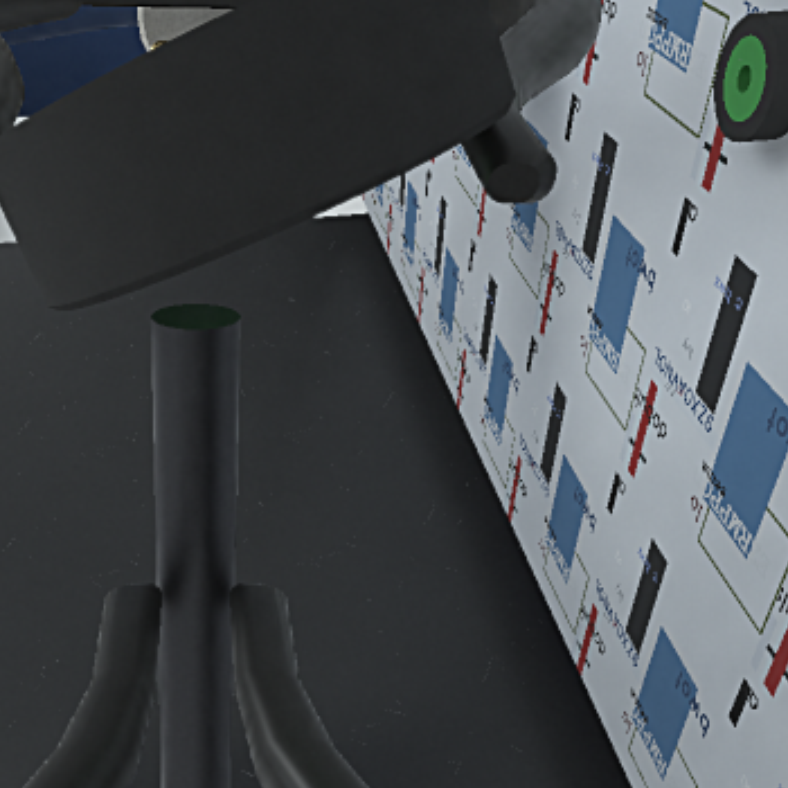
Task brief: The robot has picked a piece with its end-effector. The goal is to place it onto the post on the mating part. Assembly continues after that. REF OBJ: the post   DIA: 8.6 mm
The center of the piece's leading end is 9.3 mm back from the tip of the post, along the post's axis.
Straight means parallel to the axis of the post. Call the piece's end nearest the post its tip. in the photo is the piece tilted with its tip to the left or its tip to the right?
right

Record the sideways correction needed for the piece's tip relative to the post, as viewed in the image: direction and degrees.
Left, 24°

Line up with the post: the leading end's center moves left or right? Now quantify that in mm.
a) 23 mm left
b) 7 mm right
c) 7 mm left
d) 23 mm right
c

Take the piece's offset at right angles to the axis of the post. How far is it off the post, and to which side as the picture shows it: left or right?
7 mm to the right

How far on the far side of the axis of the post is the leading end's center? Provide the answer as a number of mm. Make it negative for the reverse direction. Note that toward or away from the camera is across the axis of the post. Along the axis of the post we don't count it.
3

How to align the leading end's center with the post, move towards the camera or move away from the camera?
Towards

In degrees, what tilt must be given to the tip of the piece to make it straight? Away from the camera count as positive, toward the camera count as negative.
+7°

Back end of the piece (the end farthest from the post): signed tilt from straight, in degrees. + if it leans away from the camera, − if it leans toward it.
7°
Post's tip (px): (195, 316)
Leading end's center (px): (272, 209)
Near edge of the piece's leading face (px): (268, 238)
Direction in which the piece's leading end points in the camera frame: [0.40, 0.86, 0.33]
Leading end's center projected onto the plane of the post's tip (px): (269, 308)
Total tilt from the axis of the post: 25°
